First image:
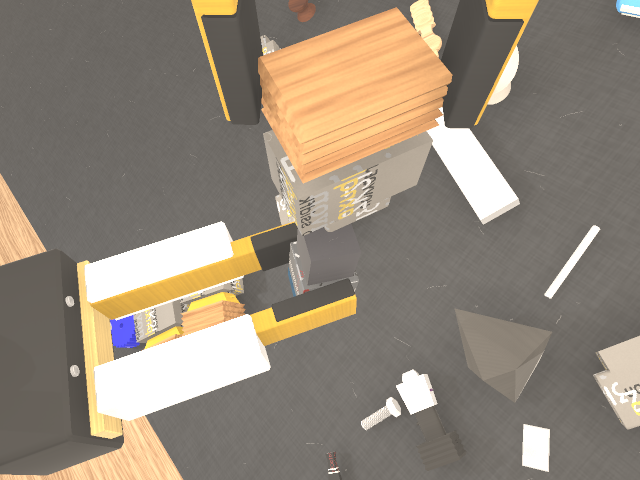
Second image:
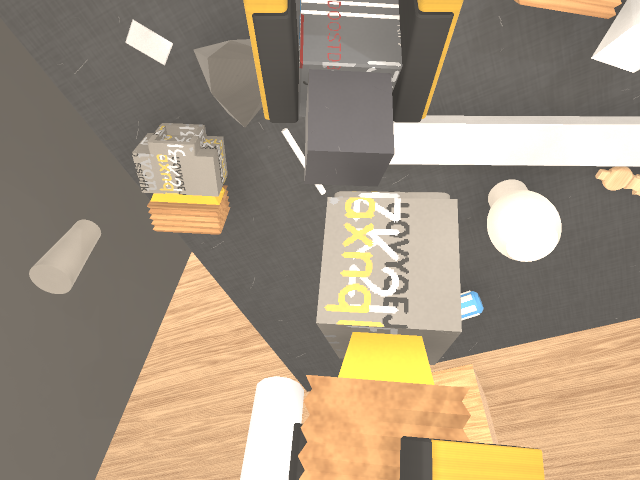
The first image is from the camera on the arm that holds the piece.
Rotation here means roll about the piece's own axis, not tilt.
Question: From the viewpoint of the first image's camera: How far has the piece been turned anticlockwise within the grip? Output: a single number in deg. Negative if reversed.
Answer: 28

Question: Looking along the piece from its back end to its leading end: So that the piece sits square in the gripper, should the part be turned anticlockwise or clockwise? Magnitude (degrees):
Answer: clockwise, 28 degrees

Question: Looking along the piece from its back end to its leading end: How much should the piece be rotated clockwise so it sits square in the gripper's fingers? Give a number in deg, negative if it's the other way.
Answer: 28

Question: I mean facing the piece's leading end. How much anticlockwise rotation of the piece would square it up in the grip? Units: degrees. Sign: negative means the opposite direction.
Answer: 28
